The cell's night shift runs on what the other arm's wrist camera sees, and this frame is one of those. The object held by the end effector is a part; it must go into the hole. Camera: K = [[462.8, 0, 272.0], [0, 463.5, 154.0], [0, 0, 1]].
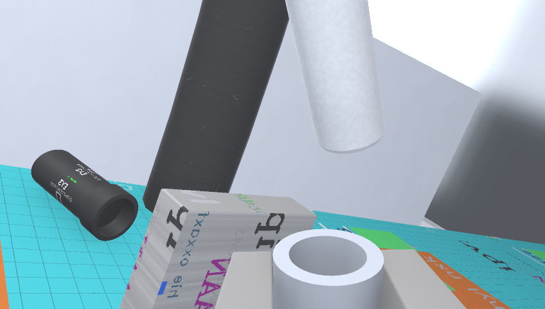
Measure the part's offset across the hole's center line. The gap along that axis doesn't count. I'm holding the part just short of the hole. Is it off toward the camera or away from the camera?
It's off toward the camera.

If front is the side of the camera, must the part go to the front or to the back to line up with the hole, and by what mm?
To the back, 3 mm.

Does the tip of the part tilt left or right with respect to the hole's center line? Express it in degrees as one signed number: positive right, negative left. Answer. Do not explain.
11

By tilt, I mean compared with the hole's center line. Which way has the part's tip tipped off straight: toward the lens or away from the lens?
Away from the lens, by 13°.

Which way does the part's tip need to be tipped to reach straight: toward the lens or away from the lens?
Toward the lens, by 13°.

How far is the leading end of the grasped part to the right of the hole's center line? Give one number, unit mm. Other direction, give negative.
4

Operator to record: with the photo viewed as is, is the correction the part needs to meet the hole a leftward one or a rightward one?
Leftward
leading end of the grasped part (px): (350, 137)
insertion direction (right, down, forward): [0.01, 0.95, 0.31]
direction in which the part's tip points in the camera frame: [0.24, 0.85, 0.48]
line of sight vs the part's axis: 61°
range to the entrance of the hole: 9.9 cm
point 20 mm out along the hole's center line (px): (330, 163)
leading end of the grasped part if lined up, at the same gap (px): (330, 132)
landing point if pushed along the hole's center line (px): (345, 262)
